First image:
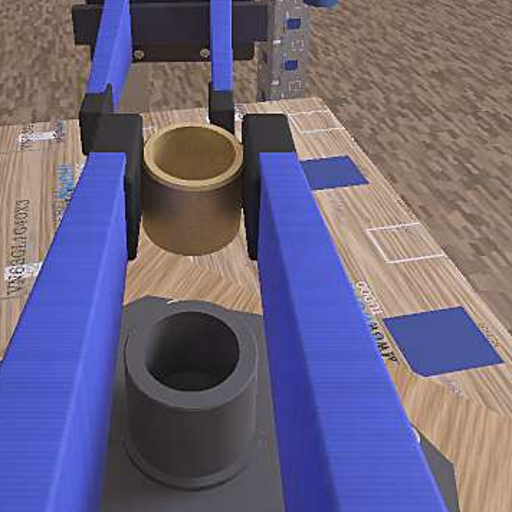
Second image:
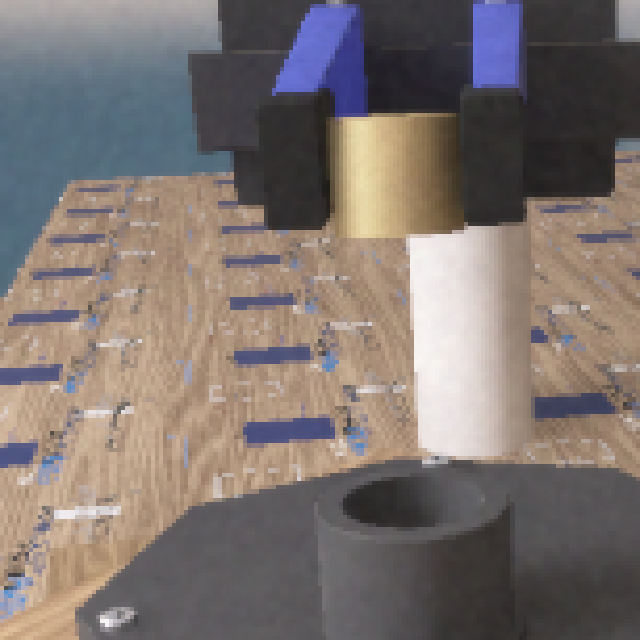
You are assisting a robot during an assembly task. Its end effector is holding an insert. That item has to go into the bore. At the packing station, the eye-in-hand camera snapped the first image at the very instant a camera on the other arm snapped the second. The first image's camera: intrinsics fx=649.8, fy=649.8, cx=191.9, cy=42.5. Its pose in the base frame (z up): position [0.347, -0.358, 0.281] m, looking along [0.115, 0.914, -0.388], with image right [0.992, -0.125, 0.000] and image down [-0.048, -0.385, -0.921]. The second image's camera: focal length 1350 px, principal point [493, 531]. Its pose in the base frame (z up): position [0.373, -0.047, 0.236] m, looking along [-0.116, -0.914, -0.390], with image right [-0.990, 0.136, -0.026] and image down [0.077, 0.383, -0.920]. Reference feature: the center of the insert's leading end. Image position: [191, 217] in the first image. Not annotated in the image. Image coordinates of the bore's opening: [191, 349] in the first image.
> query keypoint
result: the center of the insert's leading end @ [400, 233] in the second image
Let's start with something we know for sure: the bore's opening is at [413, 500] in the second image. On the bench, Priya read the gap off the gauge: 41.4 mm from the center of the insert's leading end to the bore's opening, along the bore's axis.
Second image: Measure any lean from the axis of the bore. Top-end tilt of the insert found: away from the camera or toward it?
The top end is tilted 7° away from the camera.
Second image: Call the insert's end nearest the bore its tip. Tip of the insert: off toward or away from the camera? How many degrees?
Toward, 7°
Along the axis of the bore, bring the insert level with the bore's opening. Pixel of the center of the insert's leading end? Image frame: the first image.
[191, 366]
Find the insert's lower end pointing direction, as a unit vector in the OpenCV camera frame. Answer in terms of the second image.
[0.05, 0.96, 0.27]
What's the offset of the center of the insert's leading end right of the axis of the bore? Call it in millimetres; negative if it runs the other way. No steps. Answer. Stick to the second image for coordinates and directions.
0.2
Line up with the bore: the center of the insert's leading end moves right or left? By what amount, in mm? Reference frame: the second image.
left, 0.2 mm
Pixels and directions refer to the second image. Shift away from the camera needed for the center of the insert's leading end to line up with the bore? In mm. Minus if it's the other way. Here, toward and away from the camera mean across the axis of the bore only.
-4.9
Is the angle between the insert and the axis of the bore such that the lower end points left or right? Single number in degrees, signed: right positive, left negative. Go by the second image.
1
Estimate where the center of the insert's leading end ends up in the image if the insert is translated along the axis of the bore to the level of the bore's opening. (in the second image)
[414, 489]
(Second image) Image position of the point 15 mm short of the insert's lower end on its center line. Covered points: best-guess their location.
[393, 130]
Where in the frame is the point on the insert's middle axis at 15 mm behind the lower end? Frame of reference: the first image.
[193, 159]
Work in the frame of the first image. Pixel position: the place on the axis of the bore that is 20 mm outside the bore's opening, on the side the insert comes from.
[190, 282]
